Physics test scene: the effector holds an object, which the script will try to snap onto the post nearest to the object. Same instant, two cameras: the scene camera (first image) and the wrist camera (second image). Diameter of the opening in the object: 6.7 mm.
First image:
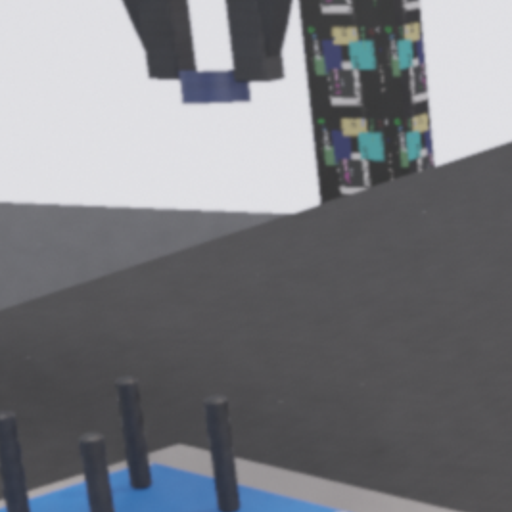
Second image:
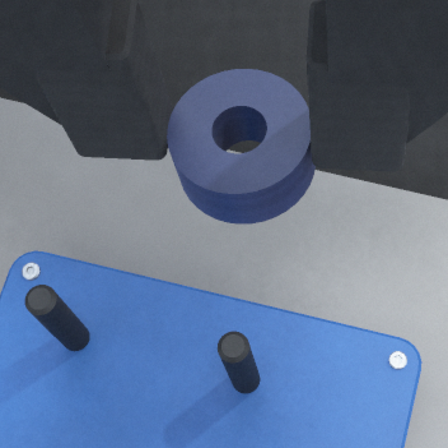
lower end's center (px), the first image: (216, 103)
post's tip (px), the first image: (215, 397)
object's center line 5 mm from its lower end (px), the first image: (215, 83)
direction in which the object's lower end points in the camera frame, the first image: [0.04, 0.97, 0.22]
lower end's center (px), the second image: (247, 163)
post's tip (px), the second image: (233, 345)
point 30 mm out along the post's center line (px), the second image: (216, 303)
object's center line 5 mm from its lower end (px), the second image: (242, 143)
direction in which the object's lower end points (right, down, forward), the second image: [0.04, 0.46, 0.89]
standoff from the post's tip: 77.5 mm
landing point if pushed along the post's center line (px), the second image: (278, 320)
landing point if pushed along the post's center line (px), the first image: (253, 395)
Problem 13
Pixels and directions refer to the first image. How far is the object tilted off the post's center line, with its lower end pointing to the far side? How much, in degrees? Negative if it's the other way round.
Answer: -6
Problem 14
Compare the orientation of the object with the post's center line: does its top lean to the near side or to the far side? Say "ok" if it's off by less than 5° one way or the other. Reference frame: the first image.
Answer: far side
